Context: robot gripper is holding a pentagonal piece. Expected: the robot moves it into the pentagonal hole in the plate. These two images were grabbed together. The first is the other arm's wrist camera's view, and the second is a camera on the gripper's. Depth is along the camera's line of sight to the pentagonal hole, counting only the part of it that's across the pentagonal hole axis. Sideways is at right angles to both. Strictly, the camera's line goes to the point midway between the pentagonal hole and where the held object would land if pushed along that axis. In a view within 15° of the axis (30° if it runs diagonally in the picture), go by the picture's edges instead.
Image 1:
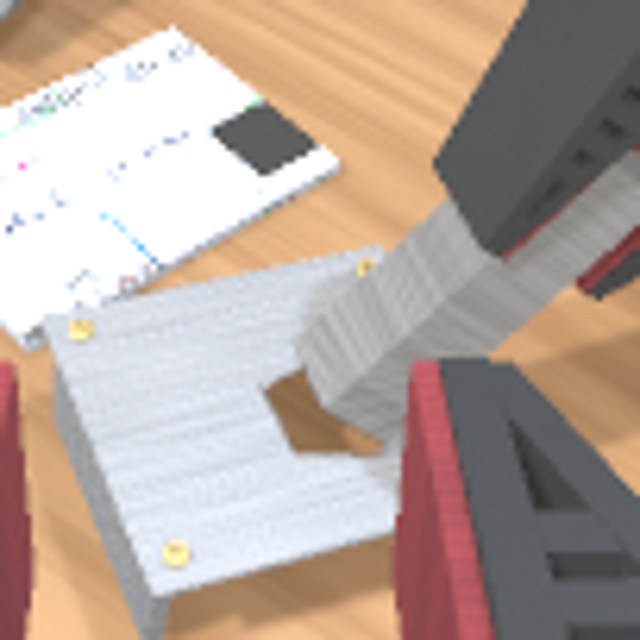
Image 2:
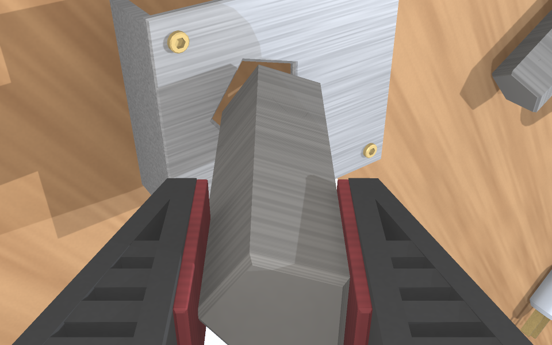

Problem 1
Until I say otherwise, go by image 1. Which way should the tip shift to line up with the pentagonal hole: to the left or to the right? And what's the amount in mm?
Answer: Left, 0.6 mm
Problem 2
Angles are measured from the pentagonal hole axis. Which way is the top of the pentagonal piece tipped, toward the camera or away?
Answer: away
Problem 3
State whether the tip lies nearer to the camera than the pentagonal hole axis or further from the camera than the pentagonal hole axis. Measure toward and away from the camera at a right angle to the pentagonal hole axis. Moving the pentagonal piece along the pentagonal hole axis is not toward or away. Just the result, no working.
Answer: Nearer
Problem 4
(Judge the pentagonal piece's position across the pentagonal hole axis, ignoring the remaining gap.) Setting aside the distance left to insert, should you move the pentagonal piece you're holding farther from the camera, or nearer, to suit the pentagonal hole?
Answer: Farther
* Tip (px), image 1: (341, 388)
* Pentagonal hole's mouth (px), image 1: (332, 404)
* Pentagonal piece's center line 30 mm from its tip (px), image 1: (474, 270)
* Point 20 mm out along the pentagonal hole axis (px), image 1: (356, 326)
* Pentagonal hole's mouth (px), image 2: (259, 104)
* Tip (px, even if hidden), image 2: (275, 109)
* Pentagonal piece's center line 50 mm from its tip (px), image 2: (277, 270)
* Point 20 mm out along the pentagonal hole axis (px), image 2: (314, 144)
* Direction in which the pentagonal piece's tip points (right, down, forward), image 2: [0.00, -0.56, 0.83]
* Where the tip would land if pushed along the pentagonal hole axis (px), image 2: (260, 98)
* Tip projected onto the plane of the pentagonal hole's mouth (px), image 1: (334, 410)
